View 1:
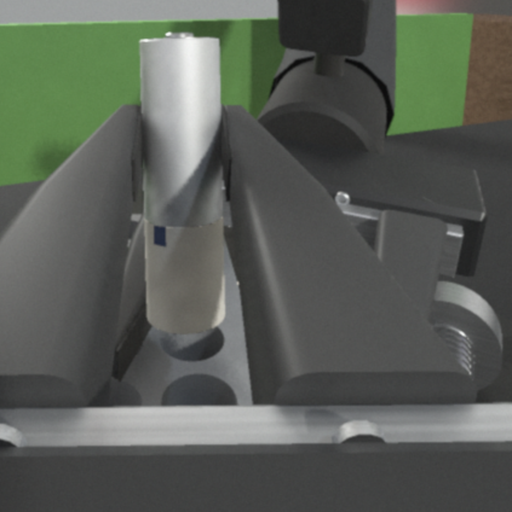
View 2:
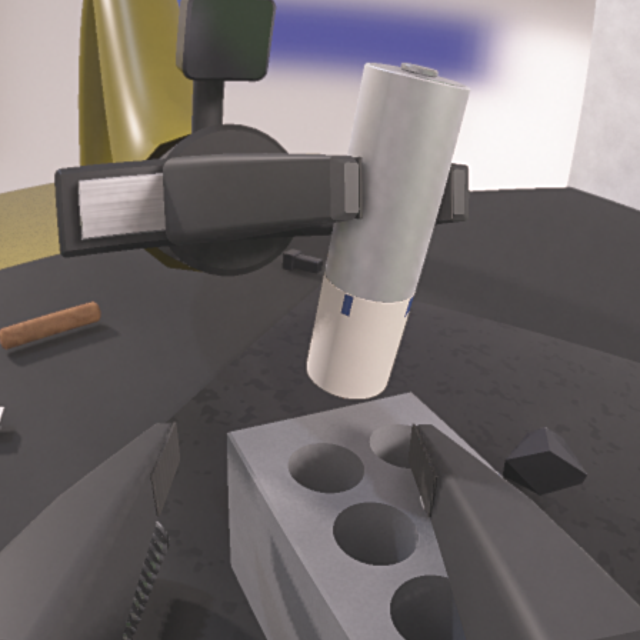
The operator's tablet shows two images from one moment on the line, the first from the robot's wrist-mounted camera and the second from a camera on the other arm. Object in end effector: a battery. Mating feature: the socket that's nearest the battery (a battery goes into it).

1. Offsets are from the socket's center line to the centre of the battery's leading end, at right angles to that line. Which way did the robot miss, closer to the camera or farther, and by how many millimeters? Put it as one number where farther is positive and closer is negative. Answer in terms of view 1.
-2.0 mm
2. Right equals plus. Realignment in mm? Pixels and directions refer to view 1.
3.3 mm
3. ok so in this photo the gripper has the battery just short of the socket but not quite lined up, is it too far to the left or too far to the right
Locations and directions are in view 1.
too far to the left
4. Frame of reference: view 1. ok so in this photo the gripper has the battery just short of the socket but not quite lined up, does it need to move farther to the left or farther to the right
farther to the right
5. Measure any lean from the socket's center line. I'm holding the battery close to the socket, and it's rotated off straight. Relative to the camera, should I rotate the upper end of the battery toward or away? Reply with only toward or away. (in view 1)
toward
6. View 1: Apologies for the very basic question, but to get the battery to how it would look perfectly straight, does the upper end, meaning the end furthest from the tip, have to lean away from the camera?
No
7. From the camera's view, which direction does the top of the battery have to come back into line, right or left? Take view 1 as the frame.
Right
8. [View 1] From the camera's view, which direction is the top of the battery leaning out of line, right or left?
Left
